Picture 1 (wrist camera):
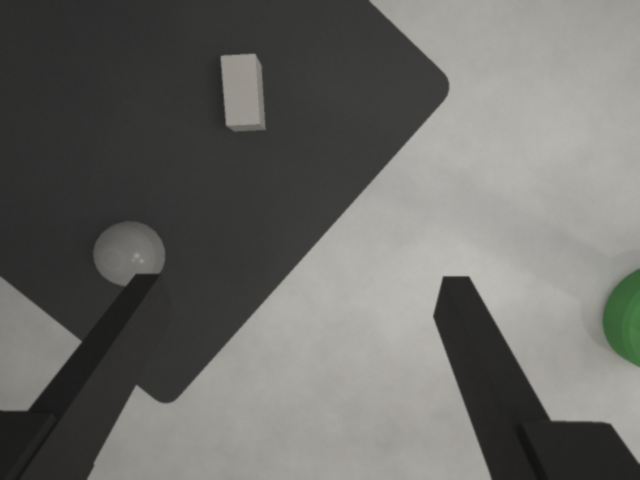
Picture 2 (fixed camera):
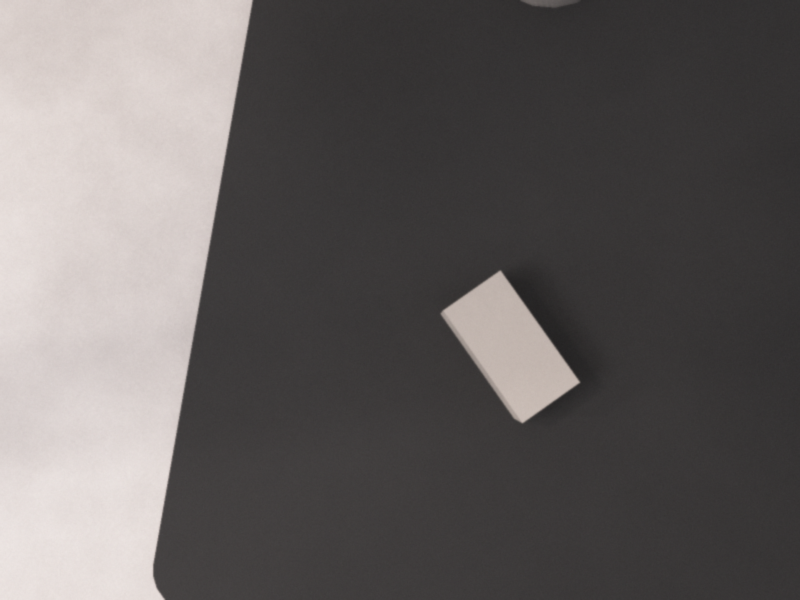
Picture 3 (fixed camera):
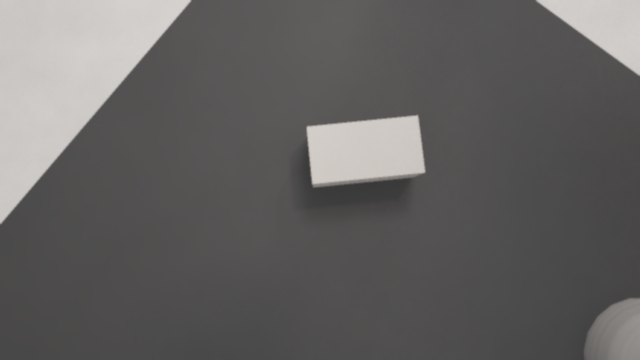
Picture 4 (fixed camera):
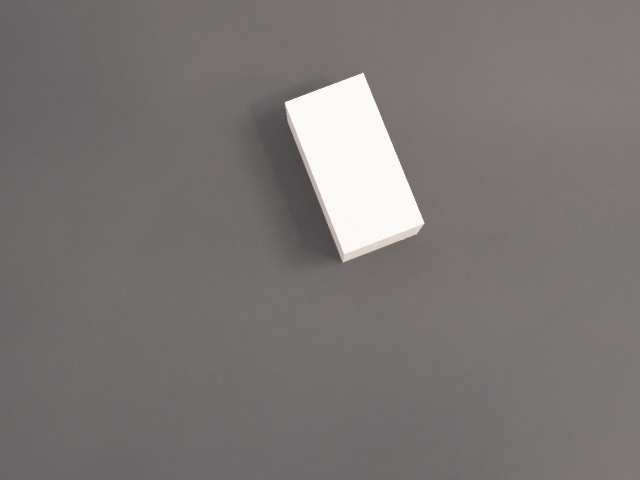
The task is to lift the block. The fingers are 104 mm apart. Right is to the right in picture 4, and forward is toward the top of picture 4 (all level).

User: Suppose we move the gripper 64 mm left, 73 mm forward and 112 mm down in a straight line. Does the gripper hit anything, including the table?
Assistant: No.
